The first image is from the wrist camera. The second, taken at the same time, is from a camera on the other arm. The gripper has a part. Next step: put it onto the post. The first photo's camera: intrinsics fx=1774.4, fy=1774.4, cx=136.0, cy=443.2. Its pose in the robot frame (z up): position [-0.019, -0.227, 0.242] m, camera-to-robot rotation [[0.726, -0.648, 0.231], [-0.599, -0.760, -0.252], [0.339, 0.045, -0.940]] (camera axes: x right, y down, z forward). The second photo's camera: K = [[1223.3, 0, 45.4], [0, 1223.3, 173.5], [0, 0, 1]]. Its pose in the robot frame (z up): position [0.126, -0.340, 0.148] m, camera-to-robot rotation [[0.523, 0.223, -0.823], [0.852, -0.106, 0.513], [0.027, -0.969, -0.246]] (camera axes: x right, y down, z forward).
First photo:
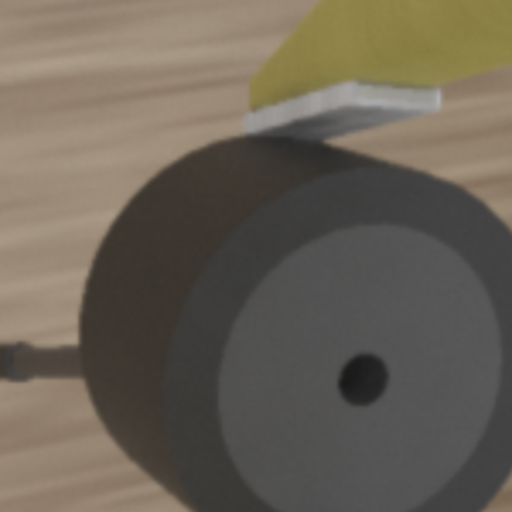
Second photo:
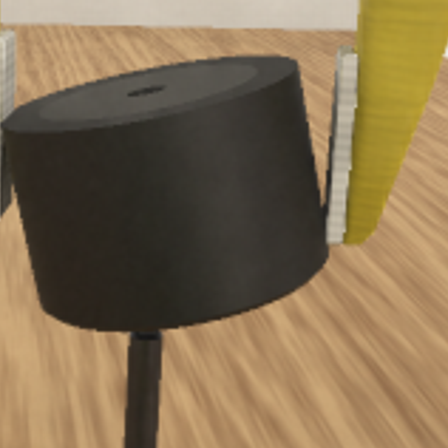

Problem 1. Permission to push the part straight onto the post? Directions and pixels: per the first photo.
No. Tilt the part's rear end 14 degrees toward the top of the picture, pivoting on its leading end. Move the part 3.6 mm toward the bottom of the picture. Then push it straight on.
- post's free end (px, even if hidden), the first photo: (225, 363)
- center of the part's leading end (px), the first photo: (253, 319)
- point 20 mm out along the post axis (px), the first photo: (326, 363)
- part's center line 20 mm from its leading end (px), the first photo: (360, 378)
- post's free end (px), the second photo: (146, 329)
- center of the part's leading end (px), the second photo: (183, 277)
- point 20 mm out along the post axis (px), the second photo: (155, 148)
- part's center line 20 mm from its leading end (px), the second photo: (147, 95)
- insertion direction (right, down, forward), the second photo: [-0.03, 0.97, 0.25]
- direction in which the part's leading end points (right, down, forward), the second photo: [0.21, 0.95, 0.21]
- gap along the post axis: 6.1 mm
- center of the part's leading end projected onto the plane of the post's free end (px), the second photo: (180, 331)
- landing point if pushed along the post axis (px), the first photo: (224, 320)
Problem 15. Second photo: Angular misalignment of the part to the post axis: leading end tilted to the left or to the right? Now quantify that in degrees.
right, 14 degrees
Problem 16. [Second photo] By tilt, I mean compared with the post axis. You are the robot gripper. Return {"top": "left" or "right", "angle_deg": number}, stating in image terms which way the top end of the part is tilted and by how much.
{"top": "left", "angle_deg": 14}
